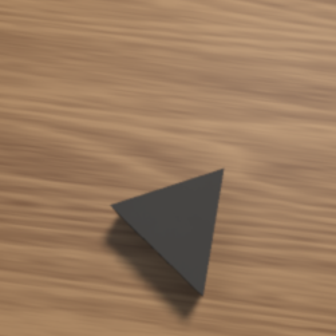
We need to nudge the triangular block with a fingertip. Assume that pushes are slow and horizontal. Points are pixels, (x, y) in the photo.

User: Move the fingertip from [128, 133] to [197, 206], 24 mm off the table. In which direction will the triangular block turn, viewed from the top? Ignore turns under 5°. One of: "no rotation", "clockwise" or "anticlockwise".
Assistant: clockwise
